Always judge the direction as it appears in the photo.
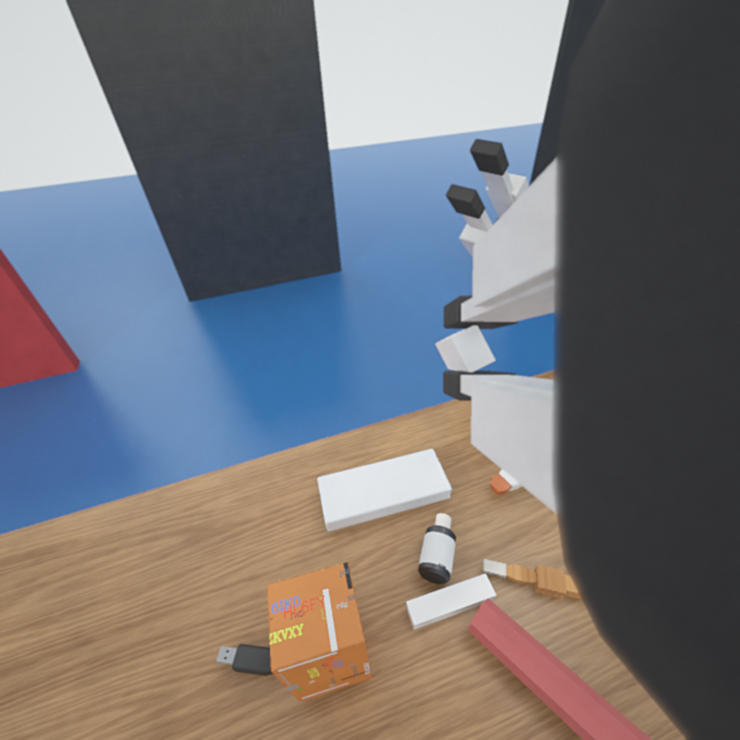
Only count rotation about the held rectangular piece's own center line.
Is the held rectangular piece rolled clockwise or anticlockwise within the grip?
Anticlockwise
